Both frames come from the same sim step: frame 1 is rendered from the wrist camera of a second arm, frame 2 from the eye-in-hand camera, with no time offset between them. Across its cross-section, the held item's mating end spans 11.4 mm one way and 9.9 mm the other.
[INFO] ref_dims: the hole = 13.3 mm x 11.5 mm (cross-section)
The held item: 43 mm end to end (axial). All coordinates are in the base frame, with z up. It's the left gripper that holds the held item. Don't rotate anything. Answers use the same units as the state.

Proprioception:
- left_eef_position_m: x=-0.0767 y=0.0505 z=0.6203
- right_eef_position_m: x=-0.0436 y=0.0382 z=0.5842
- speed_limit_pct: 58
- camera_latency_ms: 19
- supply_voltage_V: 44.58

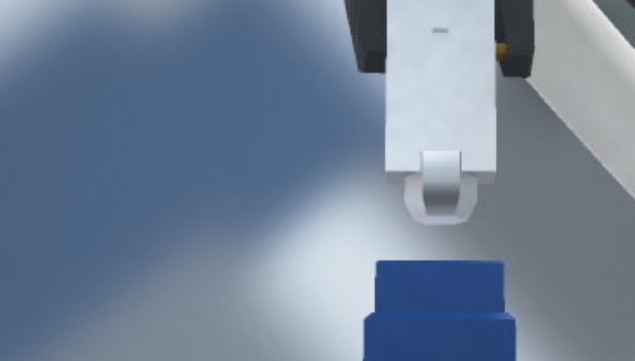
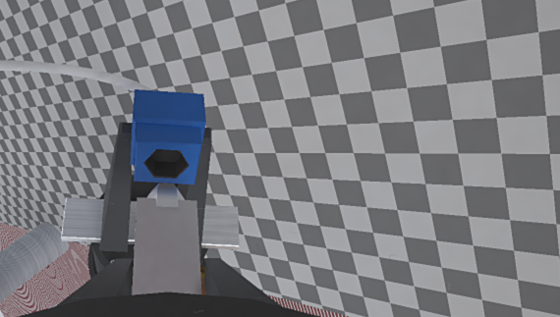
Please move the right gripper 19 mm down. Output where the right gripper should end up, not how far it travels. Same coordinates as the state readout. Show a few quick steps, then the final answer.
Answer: Now at x=-0.0436 y=0.0382 z=0.5842
Move by x=0.0000 y=0.0000 z=-0.0190
x: -0.0436 + 0.0000 = -0.0436
y: 0.0382 + 0.0000 = 0.0382
z: 0.5842 - 0.0190 = 0.5652
So: x=-0.0436 y=0.0382 z=0.5652
